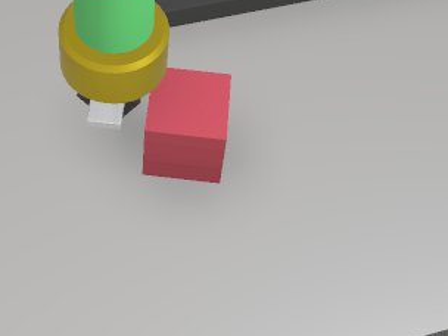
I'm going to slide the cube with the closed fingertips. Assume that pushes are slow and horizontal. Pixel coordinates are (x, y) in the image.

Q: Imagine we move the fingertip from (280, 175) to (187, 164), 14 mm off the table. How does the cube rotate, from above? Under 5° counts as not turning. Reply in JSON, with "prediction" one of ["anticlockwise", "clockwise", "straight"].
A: {"prediction": "clockwise"}
